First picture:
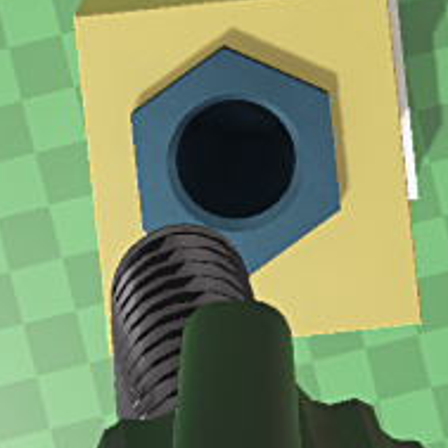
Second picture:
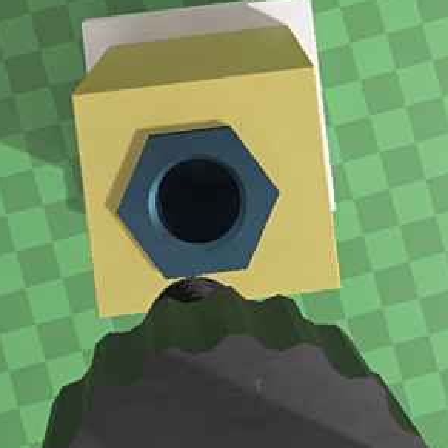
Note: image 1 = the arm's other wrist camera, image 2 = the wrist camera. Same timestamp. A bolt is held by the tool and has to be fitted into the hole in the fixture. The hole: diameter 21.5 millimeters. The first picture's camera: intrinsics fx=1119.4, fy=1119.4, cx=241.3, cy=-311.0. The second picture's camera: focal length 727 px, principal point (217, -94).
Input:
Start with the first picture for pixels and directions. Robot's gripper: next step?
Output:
Swing the bolt's back end 9 degrees left and 5 degrees towards the camera, pivoting on its tip. Move the bolt 8 mm right and 1 mm towards the camera. Then guide it straight in.
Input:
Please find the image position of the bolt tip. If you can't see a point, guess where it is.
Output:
(178, 285)
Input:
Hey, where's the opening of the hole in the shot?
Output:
(235, 163)
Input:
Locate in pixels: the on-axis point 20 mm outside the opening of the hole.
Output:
(235, 216)
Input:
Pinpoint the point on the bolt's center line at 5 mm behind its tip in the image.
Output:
(182, 308)
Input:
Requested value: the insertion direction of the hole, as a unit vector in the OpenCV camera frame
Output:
[0.00, 0.00, 1.00]
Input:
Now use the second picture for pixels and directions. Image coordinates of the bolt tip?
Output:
(194, 328)
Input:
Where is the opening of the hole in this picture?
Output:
(197, 203)
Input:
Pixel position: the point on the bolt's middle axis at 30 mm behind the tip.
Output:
(208, 407)
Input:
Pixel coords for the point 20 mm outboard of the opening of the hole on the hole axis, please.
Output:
(195, 240)
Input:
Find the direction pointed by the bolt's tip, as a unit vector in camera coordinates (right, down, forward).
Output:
[-0.10, 0.17, 0.98]
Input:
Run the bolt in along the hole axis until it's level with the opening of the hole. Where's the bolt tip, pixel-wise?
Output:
(199, 235)
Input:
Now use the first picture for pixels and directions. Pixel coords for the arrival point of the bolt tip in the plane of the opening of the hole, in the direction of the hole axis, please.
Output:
(191, 164)
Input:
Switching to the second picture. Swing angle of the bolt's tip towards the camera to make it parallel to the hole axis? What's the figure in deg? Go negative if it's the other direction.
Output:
10
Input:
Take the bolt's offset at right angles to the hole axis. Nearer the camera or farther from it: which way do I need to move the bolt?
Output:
Nearer the camera.
